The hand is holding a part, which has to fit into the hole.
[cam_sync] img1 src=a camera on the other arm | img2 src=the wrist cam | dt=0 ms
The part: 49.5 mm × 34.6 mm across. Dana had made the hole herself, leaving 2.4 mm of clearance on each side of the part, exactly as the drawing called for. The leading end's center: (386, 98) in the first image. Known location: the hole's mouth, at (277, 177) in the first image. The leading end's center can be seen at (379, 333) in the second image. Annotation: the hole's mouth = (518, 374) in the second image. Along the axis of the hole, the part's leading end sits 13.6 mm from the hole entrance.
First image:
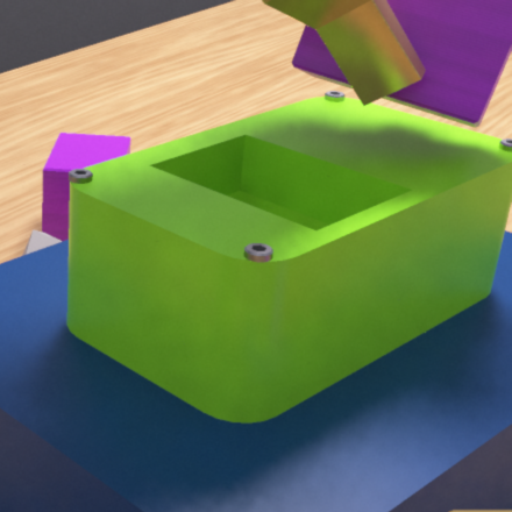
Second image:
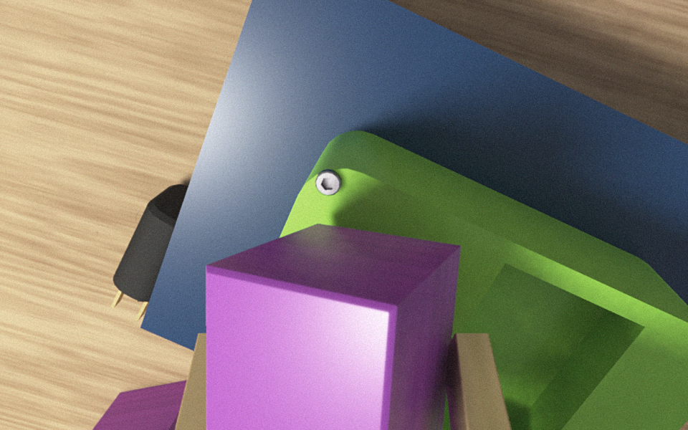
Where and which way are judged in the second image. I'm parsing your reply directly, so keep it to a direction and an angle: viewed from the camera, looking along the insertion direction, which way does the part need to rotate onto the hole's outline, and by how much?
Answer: clockwise 24°
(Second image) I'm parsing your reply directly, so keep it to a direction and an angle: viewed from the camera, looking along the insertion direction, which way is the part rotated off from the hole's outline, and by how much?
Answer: counterclockwise 24°
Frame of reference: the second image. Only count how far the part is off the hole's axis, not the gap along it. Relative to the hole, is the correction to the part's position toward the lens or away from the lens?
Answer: Away from the lens
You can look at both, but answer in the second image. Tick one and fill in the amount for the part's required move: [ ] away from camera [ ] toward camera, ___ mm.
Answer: Away from camera, 25.7 mm
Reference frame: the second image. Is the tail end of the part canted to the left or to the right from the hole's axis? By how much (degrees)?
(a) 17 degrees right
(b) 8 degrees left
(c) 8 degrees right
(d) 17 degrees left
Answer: d
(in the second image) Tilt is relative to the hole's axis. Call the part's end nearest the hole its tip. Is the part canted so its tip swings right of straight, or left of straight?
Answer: Right
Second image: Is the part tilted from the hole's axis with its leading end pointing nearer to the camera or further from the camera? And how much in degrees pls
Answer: Further, 14 degrees
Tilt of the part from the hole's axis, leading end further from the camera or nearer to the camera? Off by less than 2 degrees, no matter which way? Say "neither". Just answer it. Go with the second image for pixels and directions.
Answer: Further
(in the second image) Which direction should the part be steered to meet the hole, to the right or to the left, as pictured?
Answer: It should be steered to the right.
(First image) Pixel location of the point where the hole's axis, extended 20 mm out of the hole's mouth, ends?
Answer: (285, 103)
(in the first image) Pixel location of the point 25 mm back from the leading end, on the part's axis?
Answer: (422, 8)
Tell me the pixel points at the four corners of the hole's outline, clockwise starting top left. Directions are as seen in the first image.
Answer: (149, 165), (245, 134), (412, 189), (316, 230)
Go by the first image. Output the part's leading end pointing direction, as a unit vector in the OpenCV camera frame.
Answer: [-0.30, 0.92, 0.24]
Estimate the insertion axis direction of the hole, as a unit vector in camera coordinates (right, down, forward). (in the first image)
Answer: [0.00, 0.89, 0.46]
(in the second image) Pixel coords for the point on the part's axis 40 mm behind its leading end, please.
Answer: (294, 419)
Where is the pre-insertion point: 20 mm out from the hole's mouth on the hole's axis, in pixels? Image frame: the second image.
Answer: (535, 429)
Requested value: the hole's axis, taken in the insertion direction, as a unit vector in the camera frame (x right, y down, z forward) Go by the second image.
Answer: [0.11, -0.36, 0.93]
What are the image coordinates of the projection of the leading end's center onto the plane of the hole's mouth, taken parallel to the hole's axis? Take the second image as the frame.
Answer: (381, 304)
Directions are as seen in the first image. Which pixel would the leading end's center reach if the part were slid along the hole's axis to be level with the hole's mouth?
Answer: (378, 145)
